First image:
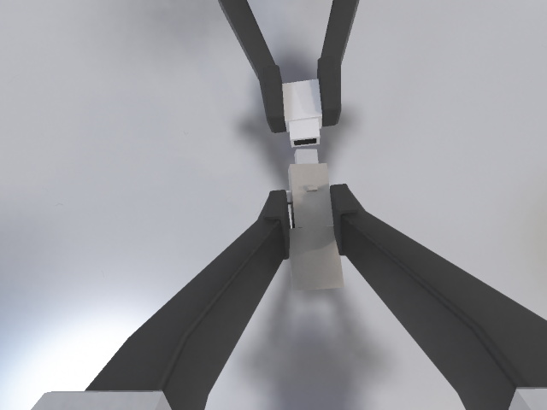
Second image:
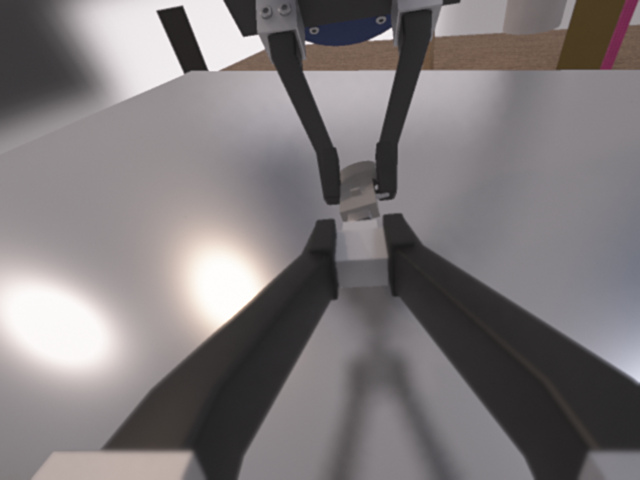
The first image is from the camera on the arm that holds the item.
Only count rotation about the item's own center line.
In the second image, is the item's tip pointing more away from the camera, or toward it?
toward
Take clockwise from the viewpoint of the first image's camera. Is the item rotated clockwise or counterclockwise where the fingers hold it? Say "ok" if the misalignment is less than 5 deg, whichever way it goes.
clockwise
